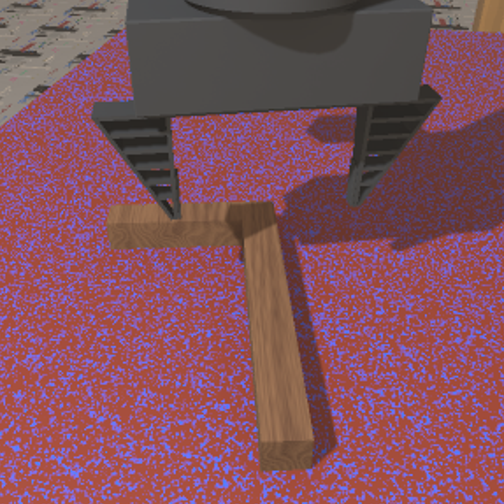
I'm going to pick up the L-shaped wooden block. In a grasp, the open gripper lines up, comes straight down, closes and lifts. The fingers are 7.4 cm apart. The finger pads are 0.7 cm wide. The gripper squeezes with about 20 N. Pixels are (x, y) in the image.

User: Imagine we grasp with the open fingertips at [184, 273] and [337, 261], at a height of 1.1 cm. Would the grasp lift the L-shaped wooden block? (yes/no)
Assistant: yes
